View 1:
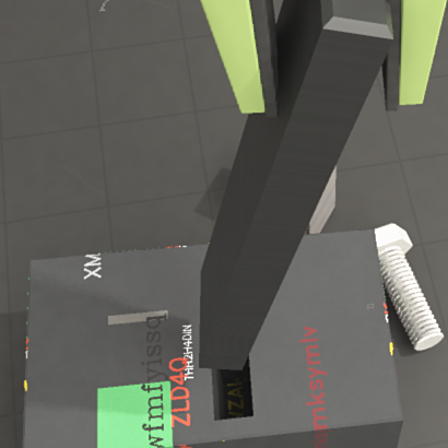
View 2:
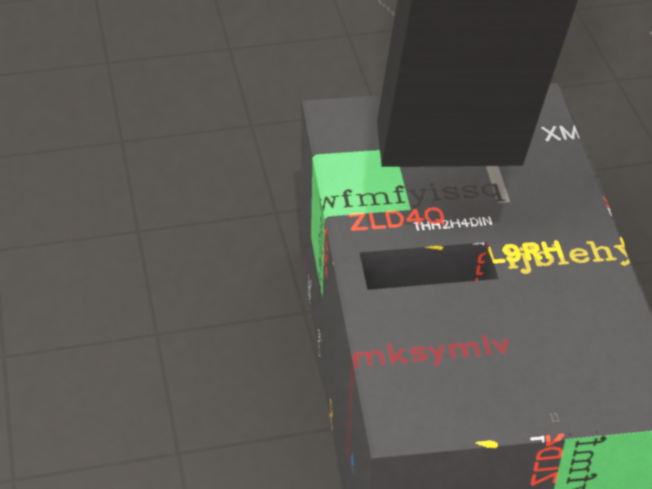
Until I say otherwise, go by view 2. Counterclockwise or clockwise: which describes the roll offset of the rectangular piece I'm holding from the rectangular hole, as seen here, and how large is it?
Clockwise, 4°.

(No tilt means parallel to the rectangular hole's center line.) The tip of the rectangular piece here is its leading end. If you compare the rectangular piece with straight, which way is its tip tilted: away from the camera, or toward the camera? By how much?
Away from the camera, 14 degrees

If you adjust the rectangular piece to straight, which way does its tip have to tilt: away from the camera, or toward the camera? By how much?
Toward the camera, 14 degrees

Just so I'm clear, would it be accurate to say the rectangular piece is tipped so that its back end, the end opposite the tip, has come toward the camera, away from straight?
Yes

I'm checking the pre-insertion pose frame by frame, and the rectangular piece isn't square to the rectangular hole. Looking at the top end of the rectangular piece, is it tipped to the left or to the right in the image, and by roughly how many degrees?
To the right, about 5°

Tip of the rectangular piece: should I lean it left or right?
Right.

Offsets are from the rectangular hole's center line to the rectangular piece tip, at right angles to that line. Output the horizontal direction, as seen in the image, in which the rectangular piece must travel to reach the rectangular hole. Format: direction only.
left

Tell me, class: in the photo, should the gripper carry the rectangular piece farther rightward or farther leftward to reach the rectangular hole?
It should carry it farther leftward.
